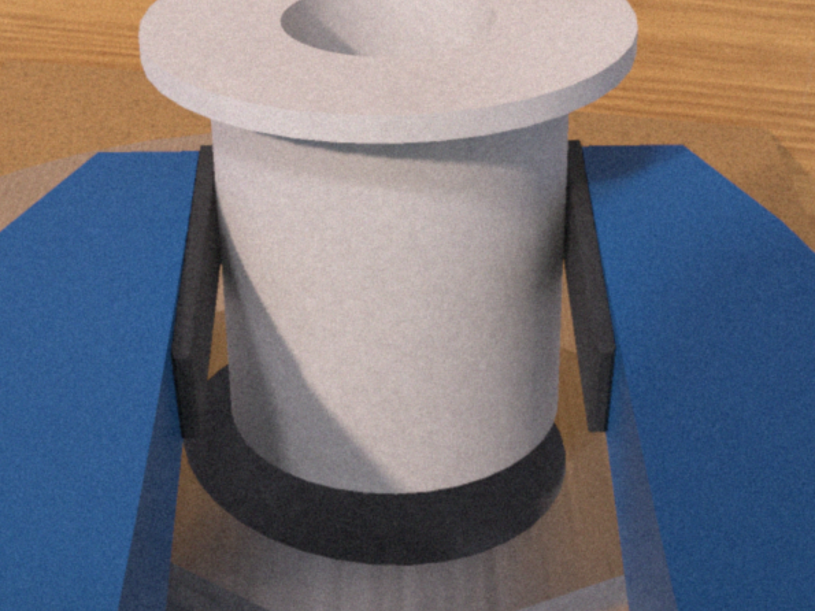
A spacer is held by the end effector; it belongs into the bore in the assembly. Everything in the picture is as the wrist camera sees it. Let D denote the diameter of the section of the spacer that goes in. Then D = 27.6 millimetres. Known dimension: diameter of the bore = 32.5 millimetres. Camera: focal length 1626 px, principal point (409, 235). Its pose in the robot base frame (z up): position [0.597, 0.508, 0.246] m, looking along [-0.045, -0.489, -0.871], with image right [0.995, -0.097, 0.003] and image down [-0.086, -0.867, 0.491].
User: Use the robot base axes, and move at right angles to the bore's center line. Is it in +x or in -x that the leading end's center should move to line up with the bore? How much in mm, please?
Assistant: -x, 1.2 mm
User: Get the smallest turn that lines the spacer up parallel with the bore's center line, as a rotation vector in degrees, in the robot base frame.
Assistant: [2, 0, -6]
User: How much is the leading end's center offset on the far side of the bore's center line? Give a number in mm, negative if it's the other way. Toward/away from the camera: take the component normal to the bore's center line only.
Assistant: 1.9
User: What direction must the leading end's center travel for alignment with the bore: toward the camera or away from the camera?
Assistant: Toward
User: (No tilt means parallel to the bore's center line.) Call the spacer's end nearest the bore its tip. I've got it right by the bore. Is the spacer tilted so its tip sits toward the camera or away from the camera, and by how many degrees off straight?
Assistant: Tip toward the camera, 2°
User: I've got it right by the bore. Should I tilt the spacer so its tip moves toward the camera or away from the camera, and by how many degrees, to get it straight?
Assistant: Tip away from the camera, 2°
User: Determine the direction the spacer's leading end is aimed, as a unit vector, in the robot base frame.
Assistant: [-0.09, -1.00, 0.03]
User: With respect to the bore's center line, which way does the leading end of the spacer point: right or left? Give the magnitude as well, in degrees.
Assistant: Right, 6°
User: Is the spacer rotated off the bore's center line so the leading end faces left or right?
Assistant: Right
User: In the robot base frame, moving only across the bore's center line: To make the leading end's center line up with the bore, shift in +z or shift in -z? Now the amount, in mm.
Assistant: +z, 1.8 mm
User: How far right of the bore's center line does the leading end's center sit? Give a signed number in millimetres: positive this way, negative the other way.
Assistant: 1.2
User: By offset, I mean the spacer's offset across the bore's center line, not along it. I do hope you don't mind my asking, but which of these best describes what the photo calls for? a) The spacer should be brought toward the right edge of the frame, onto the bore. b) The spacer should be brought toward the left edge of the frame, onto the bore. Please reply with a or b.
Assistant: b
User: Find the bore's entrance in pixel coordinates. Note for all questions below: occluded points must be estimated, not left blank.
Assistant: (376, 437)
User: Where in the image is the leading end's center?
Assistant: (394, 395)
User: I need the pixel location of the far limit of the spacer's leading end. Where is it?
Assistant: (404, 314)
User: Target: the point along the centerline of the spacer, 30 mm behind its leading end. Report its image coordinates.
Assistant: (389, 64)
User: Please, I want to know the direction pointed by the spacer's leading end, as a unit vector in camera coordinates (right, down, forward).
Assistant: [0.01, 0.89, 0.46]
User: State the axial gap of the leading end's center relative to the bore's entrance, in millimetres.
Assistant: 3.1 mm
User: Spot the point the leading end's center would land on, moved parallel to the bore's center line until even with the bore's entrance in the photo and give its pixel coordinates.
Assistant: (391, 425)
